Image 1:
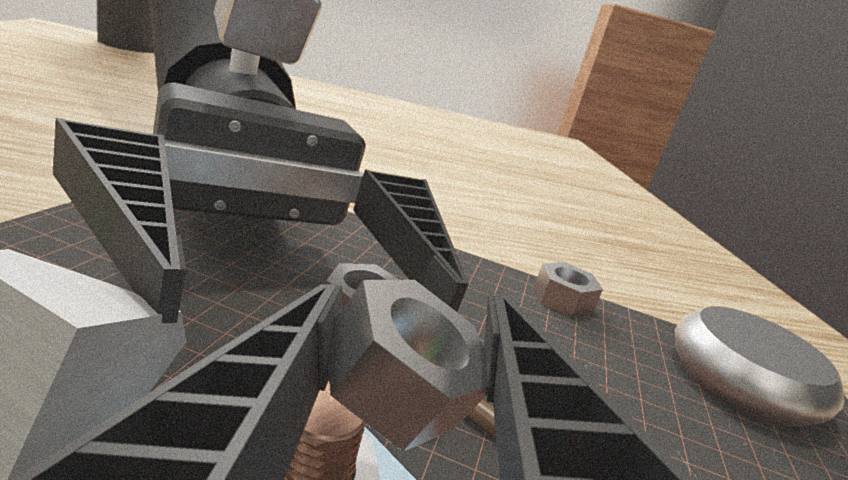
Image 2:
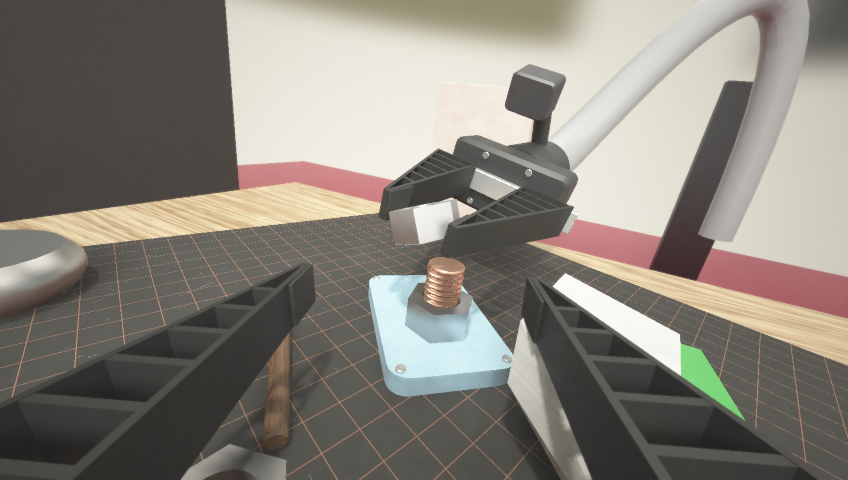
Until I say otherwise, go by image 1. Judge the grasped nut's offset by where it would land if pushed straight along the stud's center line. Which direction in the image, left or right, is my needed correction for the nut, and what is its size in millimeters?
Left, 13 mm
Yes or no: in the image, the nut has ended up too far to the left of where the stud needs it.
No
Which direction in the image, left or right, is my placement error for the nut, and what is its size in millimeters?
Right, 13 mm
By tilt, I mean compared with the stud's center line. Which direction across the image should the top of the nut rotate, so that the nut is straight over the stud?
Left
